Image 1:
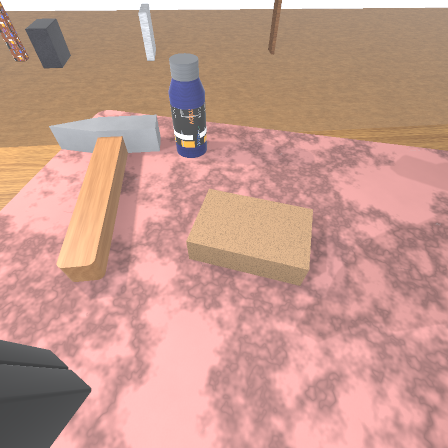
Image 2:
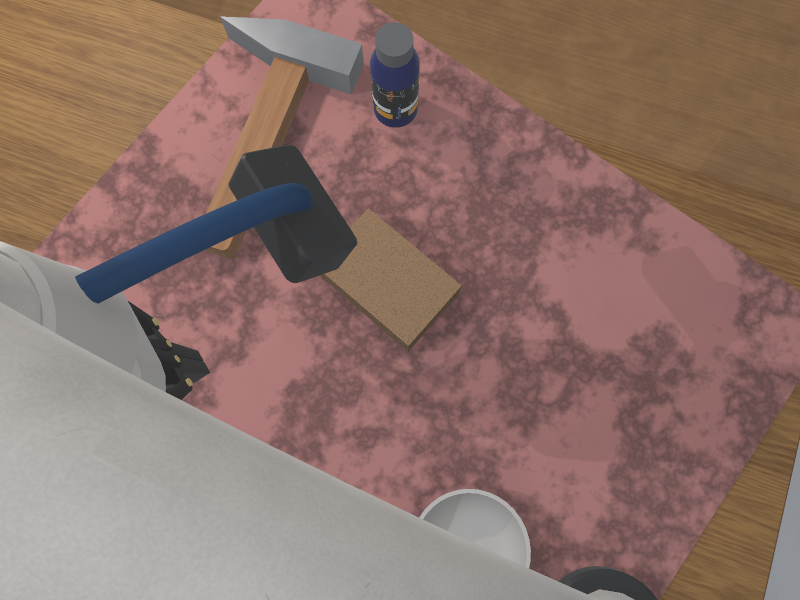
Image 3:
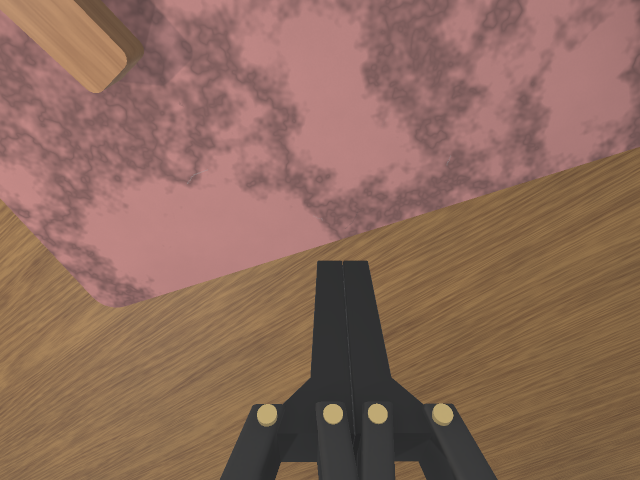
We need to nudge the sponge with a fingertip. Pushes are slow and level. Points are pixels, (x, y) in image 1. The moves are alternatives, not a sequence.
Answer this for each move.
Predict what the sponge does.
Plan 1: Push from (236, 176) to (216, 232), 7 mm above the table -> It slides, and turns counterclockwise by about 35° (seen from above).
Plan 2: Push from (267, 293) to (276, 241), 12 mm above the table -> It slides, and turns counterclockwise by about 30° (seen from above).
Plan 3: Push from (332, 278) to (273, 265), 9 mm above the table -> It slides, and turns clockwise by about 20° (seen from above).
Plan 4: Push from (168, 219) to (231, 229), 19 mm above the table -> It slides along with almost no turn.
